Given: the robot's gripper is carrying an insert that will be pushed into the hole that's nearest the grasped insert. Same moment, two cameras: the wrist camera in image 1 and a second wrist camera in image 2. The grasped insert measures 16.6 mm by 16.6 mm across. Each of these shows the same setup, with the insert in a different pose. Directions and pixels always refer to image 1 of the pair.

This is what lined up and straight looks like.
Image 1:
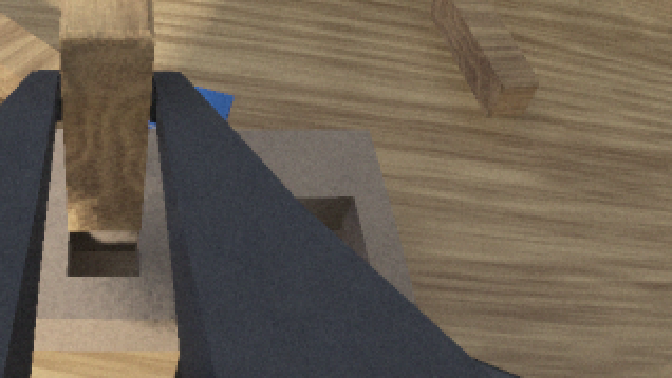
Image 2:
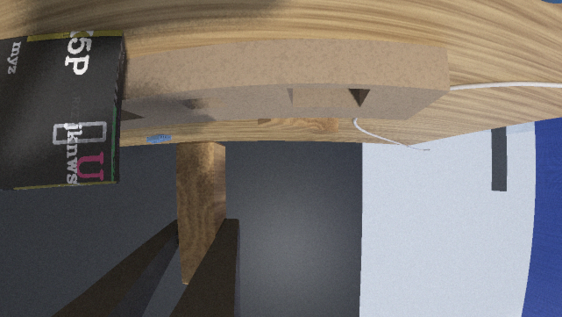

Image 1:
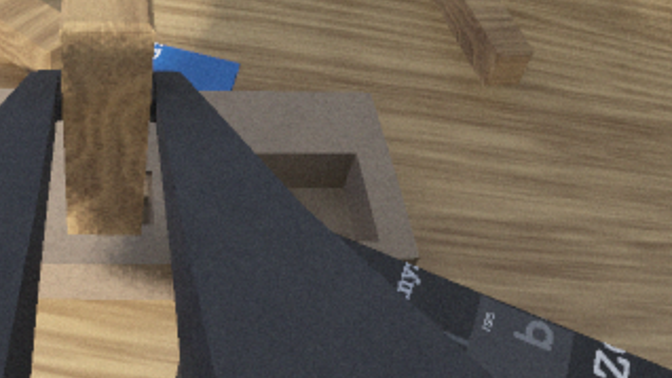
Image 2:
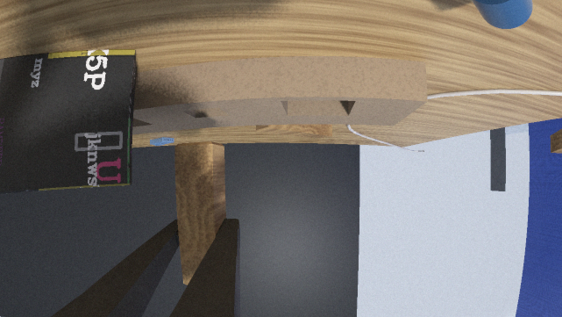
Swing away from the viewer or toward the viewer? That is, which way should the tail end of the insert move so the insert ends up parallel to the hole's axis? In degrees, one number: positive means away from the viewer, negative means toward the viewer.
-3
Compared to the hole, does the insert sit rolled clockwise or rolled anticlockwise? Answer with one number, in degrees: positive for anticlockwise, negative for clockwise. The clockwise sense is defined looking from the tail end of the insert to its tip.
0
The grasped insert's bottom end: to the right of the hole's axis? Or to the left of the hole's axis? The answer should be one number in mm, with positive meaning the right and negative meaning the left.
-3.5
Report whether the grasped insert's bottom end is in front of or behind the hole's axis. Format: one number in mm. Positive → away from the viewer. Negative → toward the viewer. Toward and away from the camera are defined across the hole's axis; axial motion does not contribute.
-16.9
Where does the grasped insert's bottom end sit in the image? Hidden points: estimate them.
(104, 209)
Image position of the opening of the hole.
(118, 196)
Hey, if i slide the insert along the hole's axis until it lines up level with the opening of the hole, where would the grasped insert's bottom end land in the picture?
(103, 249)

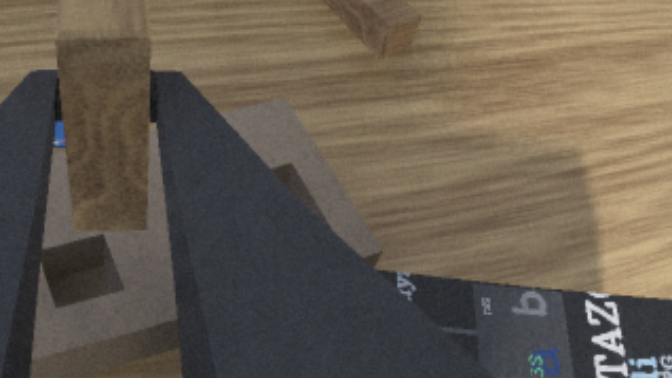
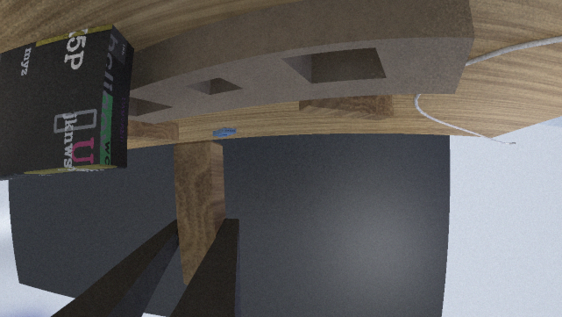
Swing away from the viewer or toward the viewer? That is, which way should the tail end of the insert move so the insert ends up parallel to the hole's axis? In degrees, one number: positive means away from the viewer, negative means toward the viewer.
0
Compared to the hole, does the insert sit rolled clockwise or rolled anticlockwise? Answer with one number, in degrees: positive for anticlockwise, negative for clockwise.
-18
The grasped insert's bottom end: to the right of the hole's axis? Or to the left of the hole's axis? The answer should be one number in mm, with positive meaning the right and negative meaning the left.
7.6
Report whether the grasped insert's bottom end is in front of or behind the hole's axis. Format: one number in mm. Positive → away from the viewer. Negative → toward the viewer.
3.3
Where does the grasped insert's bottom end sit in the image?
(110, 204)
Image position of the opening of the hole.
(80, 270)
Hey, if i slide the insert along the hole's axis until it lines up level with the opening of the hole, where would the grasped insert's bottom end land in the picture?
(109, 258)

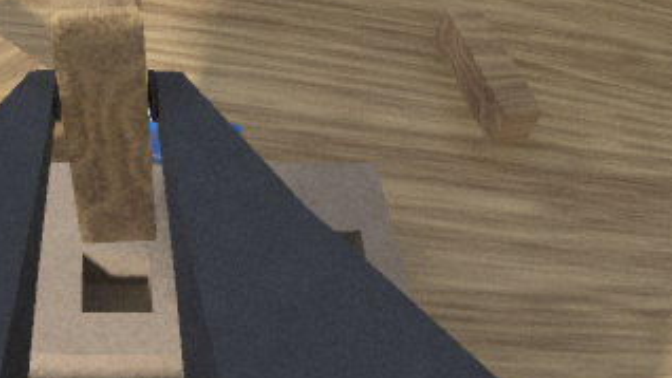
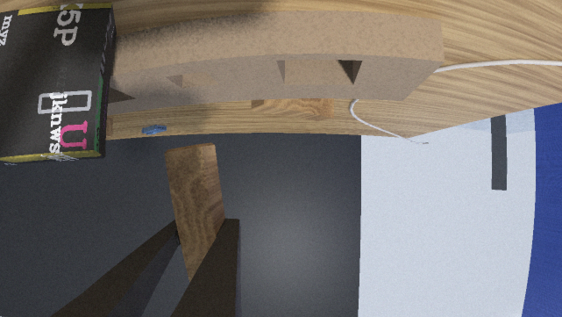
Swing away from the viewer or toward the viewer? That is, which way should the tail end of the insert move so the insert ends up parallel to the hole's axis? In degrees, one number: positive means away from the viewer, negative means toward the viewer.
-8
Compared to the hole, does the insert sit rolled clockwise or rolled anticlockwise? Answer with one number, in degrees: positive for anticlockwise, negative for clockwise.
0
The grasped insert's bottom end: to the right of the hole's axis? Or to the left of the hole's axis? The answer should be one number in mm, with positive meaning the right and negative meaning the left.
0.0
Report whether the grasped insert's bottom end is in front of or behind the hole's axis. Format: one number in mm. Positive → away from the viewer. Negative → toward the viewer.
-0.3
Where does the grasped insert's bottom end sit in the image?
(119, 218)
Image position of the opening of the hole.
(116, 281)
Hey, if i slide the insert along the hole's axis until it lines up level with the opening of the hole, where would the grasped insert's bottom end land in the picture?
(116, 282)

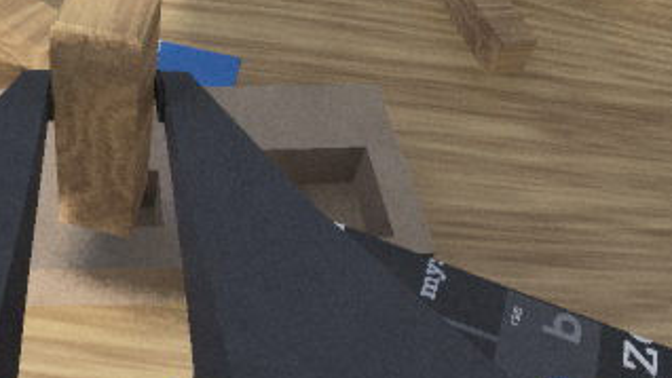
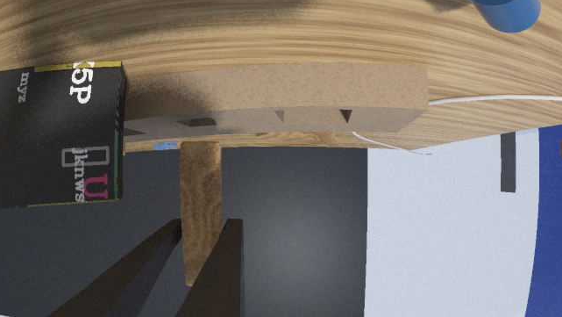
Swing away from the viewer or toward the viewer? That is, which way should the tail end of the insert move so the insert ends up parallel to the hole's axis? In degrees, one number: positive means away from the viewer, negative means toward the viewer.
0
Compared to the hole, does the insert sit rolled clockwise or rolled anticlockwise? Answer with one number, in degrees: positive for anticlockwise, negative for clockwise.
-18
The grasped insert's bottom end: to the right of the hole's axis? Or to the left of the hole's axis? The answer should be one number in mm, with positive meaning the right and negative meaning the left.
-5.1
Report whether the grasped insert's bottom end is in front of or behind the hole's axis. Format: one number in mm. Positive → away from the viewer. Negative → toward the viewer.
-10.8
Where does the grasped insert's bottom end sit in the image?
(104, 205)
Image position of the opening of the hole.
(125, 198)
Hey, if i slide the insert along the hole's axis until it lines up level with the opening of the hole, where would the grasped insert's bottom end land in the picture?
(104, 232)

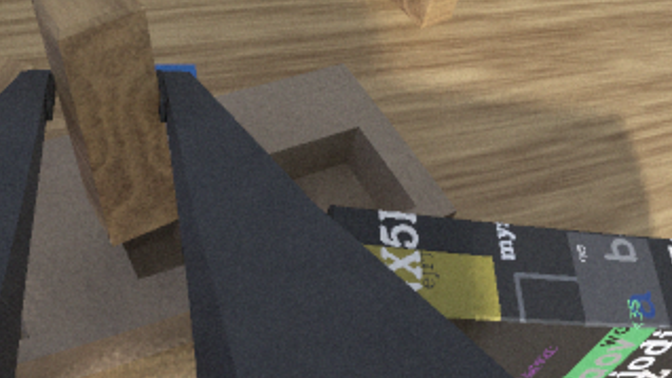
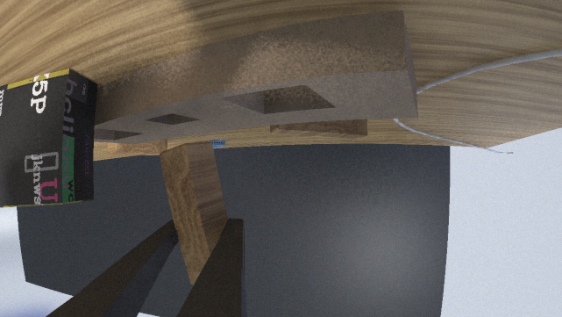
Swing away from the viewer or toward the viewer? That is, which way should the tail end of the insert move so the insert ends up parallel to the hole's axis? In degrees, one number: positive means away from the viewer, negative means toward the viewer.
-3
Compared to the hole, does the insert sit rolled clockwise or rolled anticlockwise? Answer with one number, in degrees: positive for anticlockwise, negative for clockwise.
2
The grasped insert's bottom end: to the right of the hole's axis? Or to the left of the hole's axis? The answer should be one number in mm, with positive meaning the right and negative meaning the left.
-6.9
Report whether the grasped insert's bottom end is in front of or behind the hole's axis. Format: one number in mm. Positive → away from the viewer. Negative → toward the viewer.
-1.2
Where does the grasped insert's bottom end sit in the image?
(133, 211)
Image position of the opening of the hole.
(159, 239)
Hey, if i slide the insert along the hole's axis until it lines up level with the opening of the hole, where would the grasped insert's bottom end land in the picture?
(131, 240)
